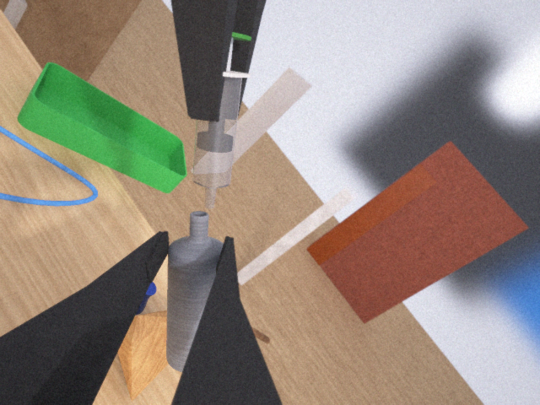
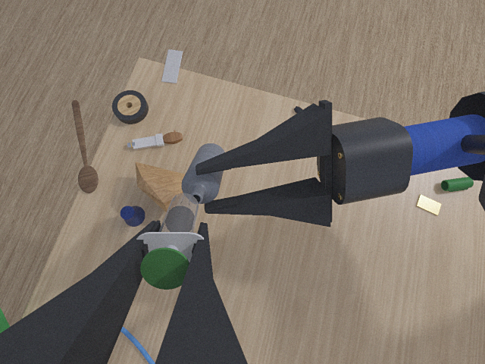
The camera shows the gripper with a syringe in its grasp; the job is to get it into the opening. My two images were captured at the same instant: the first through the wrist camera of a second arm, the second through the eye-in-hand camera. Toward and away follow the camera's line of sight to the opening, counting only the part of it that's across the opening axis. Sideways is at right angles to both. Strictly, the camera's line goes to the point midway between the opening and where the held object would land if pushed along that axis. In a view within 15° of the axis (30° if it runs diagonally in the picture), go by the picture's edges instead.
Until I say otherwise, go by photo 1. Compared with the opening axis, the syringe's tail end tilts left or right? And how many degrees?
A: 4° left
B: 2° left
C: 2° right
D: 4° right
C

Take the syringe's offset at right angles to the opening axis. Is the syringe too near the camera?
No

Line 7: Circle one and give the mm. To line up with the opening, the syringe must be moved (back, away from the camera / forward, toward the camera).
Forward, toward the camera, 4 mm

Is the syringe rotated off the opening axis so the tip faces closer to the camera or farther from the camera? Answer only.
farther

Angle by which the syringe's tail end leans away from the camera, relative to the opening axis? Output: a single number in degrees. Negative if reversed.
-6

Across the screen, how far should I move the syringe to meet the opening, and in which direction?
5 mm to the left
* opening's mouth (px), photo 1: (199, 213)
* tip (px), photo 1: (209, 206)
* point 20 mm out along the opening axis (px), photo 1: (201, 175)
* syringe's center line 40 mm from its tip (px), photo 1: (216, 130)
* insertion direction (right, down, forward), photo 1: [-0.11, 0.95, 0.29]
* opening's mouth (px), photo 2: (195, 199)
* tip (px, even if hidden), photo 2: (187, 196)
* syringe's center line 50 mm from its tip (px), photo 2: (176, 233)
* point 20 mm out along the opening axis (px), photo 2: (190, 213)
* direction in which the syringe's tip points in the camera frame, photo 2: [-0.05, -0.37, 0.93]
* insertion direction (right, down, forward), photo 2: [0.04, -0.42, 0.90]
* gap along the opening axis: 3 mm
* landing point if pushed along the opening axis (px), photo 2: (187, 195)
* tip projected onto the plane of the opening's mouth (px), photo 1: (208, 211)
